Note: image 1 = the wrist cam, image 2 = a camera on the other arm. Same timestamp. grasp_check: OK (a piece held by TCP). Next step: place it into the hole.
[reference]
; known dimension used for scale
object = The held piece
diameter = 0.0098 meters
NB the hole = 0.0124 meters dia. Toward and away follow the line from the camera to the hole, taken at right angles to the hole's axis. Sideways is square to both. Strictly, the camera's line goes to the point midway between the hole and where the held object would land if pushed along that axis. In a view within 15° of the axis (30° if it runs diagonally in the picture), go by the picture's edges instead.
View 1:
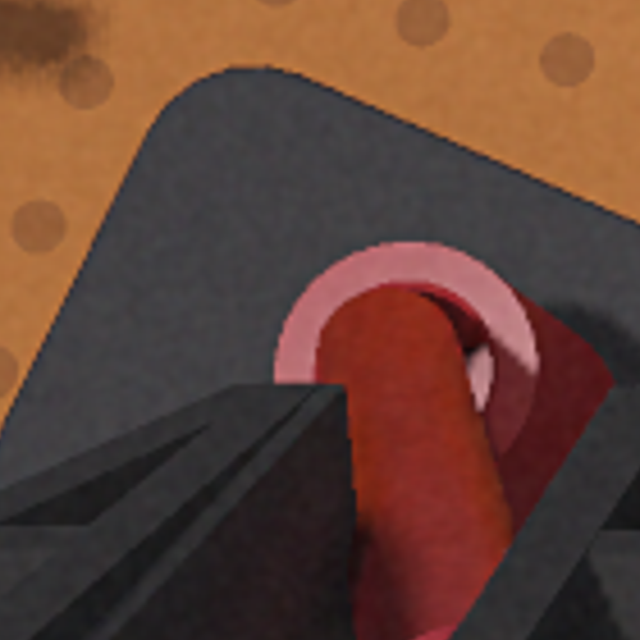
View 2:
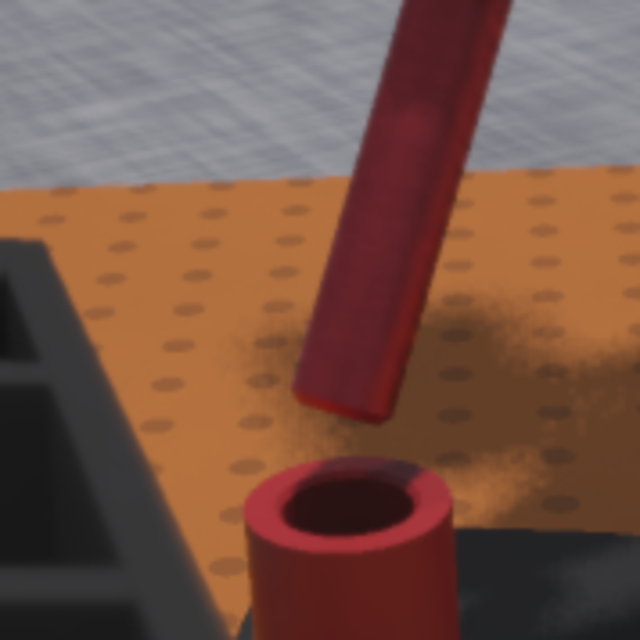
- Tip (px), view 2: (337, 414)
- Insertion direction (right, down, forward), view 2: [0.05, 0.92, 0.39]
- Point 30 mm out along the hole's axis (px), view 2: (326, 197)
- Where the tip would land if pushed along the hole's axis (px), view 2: (343, 498)
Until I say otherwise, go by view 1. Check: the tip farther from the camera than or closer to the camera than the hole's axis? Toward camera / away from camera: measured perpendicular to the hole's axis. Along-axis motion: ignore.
Closer
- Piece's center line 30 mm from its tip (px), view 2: (429, 99)
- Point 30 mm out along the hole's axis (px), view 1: (279, 302)
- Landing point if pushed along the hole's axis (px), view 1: (419, 368)
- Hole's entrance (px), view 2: (347, 502)
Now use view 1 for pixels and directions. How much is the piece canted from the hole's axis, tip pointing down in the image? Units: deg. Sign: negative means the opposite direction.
-12
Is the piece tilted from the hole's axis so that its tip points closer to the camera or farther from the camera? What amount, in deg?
Farther, 29°
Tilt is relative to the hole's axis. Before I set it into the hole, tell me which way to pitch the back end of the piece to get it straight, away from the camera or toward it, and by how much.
Away from the camera by 29°
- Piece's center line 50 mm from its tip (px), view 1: (441, 594)
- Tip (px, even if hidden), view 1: (387, 350)
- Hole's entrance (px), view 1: (405, 370)
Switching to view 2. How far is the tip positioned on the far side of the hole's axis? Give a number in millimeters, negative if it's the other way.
+0.9
